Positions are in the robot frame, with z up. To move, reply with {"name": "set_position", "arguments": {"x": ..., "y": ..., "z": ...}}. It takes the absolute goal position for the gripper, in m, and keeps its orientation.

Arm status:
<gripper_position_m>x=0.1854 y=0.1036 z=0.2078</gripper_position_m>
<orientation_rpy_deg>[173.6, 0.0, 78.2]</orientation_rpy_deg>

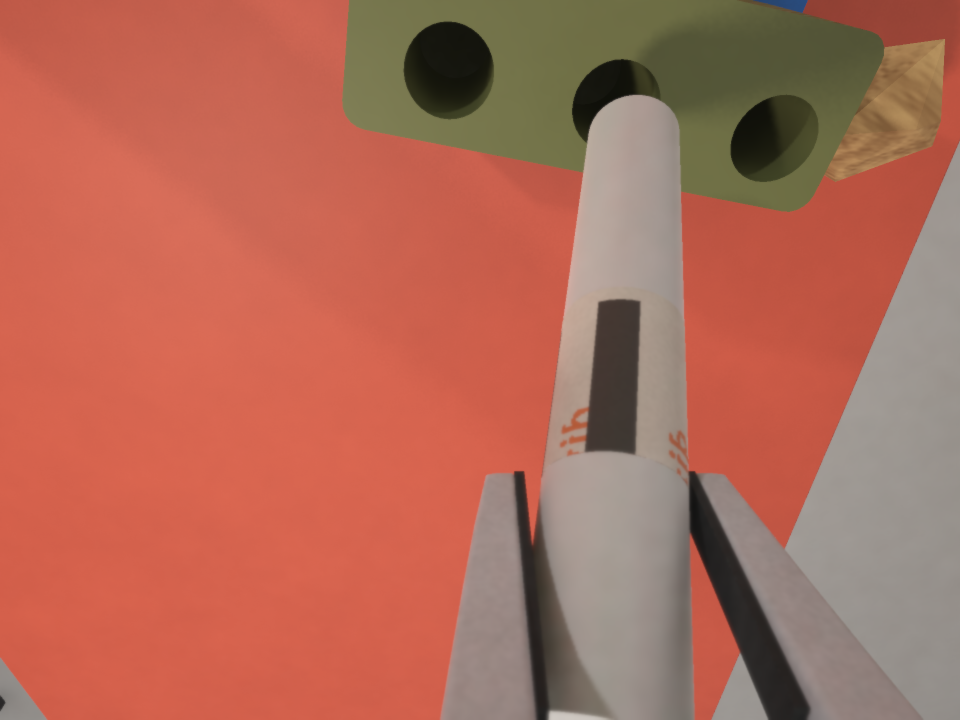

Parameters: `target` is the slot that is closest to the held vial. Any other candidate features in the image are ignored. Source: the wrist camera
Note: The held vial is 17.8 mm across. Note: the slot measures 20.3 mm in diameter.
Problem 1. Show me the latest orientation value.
[173.6, 0.0, 78.2]
